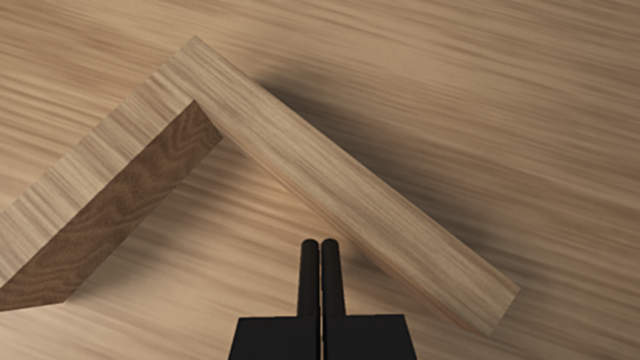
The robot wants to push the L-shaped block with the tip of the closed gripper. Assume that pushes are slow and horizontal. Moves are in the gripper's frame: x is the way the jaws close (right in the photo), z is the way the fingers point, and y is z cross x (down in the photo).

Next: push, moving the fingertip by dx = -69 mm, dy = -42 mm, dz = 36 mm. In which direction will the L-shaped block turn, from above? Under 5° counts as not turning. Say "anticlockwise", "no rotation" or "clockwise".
no rotation

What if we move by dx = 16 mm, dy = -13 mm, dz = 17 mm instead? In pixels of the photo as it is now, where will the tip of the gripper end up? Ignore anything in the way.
(371, 187)
